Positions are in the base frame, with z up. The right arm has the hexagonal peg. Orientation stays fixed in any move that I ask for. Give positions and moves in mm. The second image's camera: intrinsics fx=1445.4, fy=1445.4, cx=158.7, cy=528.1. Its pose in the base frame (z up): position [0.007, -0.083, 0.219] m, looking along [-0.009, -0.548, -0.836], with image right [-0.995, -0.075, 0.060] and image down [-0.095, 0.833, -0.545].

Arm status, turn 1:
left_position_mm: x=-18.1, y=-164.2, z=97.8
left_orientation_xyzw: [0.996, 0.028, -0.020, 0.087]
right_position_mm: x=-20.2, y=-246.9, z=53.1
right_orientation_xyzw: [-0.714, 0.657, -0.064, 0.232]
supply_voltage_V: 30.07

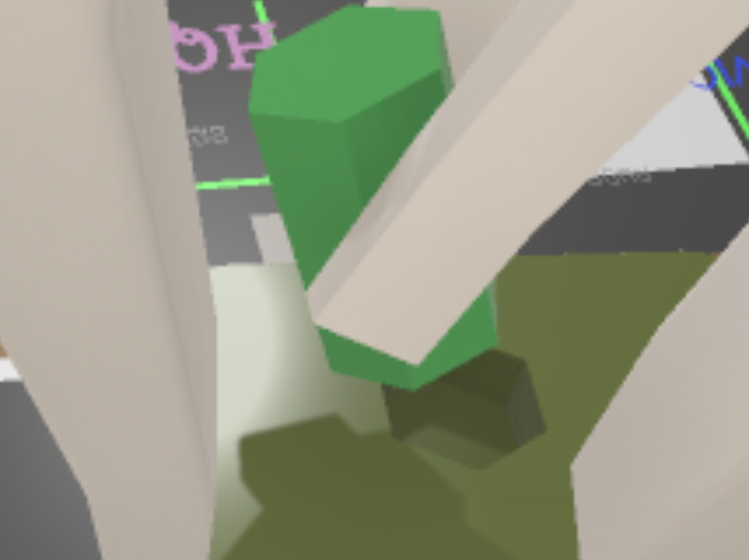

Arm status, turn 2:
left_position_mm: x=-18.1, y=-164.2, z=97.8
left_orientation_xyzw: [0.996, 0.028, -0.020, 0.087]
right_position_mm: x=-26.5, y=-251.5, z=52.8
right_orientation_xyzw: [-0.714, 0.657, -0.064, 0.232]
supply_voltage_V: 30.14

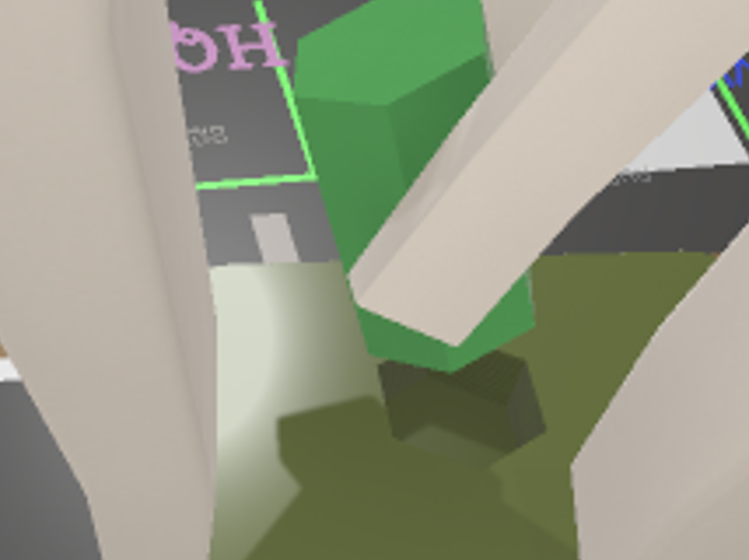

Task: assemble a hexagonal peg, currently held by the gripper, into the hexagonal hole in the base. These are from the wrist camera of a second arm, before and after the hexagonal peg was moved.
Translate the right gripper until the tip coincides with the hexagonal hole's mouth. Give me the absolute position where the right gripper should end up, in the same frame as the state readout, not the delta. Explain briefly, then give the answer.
Now at x=-26.5, y=-251.5, z=52.8
Move by x=-7.5, y=-0.7, z=-23.5
x: -26.5 - 7.5 = -34.0
y: -251.5 - 0.7 = -252.2
z: 52.8 - 23.5 = 29.3
=> x=-34.0, y=-252.2, z=29.3

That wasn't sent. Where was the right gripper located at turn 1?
x=-20.2, y=-246.9, z=53.1

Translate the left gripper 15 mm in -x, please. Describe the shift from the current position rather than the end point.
x=-15.0, y=0.0, z=0.0
